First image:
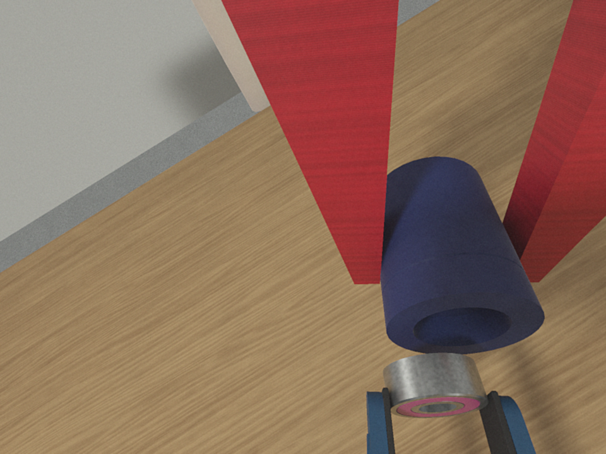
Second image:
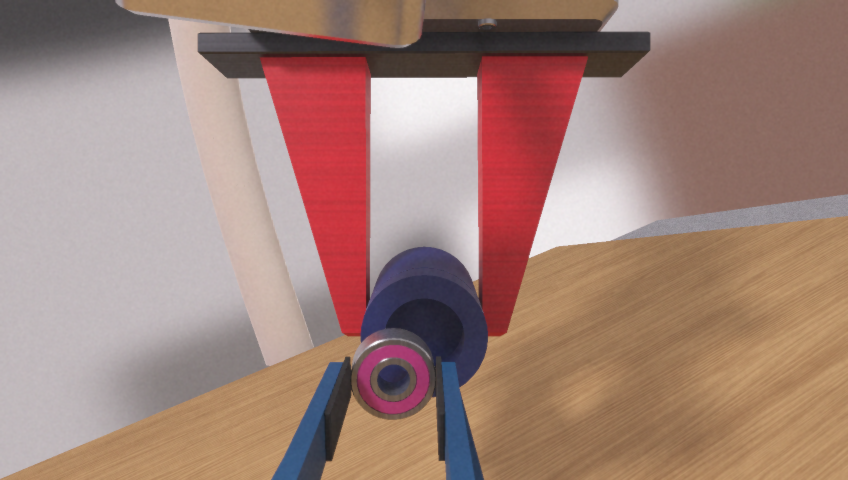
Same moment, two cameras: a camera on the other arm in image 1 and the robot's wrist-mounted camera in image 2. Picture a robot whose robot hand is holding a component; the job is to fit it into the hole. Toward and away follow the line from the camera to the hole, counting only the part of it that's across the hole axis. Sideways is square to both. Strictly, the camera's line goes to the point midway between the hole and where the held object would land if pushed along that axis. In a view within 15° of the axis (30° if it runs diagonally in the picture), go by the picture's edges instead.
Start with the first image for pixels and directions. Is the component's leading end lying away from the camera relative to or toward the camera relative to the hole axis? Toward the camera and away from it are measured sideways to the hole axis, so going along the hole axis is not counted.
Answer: away
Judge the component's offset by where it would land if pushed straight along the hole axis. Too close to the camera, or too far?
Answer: Too far.
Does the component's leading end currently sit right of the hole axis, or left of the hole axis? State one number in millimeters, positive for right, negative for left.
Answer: -9
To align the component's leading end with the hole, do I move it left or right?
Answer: right
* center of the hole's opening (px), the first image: [460, 328]
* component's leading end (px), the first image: [427, 369]
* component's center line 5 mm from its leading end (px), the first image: [433, 392]
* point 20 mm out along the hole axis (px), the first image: [487, 429]
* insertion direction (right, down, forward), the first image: [0.06, -0.75, 0.66]
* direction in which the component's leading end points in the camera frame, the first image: [-0.01, -0.75, 0.66]
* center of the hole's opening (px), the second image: [424, 337]
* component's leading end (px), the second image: [393, 367]
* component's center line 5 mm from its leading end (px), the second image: [393, 375]
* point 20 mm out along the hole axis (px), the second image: [424, 365]
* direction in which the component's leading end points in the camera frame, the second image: [-0.06, -0.16, 0.99]
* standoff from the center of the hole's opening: 7 mm
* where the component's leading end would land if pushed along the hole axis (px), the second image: [394, 357]
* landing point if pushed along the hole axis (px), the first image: [421, 337]
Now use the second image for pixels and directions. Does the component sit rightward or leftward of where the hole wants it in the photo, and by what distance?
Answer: Leftward, 7 mm
